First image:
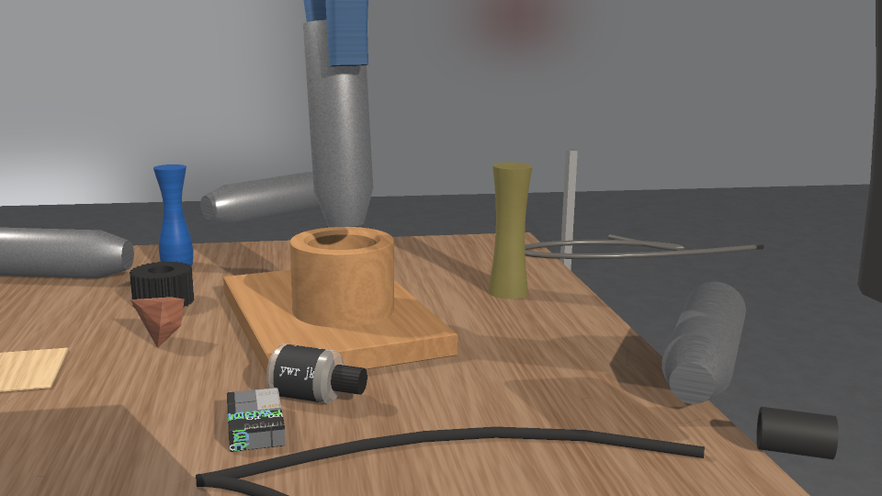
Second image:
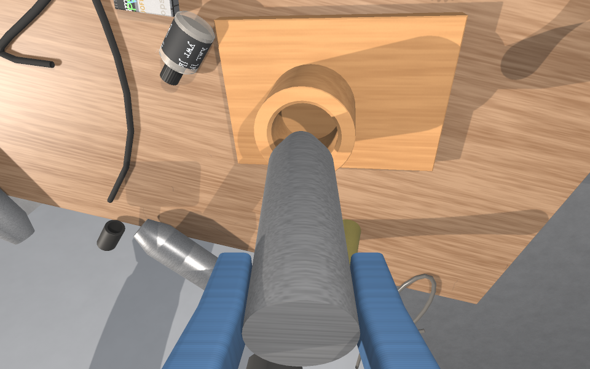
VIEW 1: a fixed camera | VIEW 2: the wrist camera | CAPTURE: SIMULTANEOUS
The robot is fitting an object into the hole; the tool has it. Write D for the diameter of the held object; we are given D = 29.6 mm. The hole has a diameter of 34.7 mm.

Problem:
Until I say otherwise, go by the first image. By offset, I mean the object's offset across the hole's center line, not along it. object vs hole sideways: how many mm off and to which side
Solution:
2 mm, right
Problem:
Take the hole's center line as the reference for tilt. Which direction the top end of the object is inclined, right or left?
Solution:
It is inclined to the left.
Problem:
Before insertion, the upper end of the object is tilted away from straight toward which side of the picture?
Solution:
Left
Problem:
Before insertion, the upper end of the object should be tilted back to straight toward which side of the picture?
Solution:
Right
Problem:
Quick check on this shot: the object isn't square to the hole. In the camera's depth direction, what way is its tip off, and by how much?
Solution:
Toward the camera, 7°
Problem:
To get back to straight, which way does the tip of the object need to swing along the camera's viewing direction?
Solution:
Away from the camera
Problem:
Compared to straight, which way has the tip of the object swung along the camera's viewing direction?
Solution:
Toward the camera
